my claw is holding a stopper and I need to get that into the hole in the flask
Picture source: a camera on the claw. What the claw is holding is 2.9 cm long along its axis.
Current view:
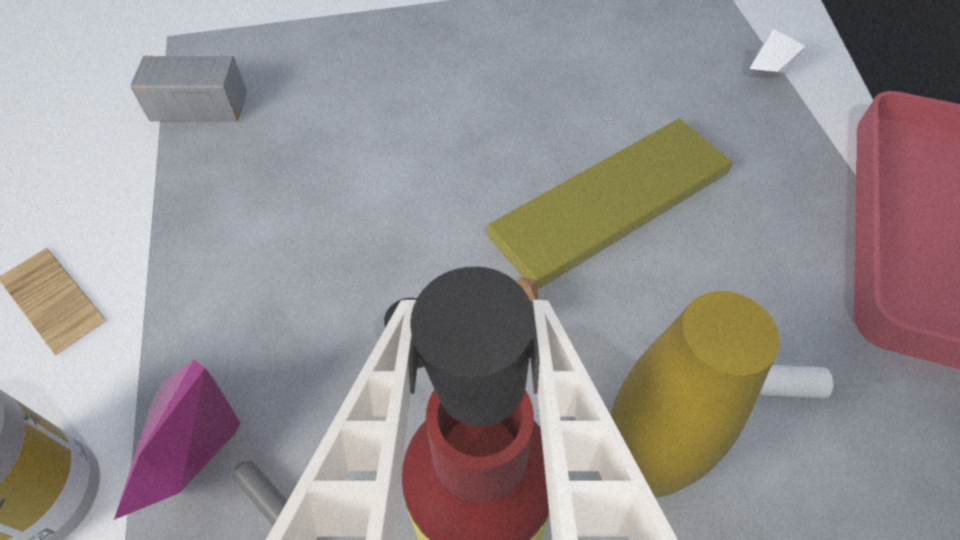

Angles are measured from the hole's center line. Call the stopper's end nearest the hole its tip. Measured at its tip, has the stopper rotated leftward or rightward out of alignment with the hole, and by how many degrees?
Rightward, 3°
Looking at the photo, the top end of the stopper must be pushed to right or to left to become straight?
right
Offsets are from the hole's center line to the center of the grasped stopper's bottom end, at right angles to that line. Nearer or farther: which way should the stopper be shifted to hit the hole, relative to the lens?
Farther
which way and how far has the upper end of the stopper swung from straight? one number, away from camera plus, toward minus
-2°
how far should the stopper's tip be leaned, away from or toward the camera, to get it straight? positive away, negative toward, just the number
-2°
